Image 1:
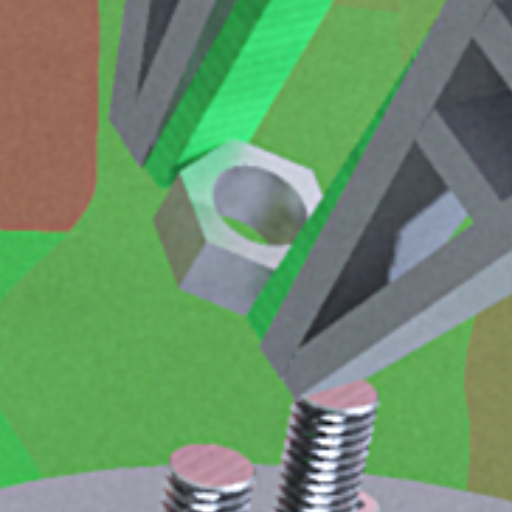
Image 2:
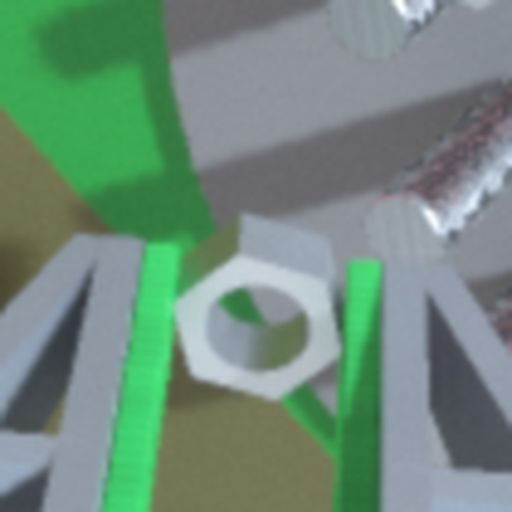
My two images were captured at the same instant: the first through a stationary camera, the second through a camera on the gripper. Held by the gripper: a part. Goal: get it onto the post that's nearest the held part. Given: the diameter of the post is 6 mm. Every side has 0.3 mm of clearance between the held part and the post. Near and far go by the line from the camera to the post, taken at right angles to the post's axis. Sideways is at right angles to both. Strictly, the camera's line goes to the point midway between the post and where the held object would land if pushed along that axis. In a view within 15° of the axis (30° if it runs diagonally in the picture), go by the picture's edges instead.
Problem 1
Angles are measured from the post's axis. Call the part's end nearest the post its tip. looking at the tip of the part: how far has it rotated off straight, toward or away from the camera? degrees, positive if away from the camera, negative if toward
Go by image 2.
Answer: +13°
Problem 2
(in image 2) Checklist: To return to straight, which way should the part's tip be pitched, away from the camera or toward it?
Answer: The tip should be pitched 13° toward the camera.
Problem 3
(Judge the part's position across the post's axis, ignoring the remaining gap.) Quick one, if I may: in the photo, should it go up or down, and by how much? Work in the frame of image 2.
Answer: Down, 4 mm
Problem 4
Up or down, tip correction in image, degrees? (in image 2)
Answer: Down 22°
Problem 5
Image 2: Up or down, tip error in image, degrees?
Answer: Up 22°
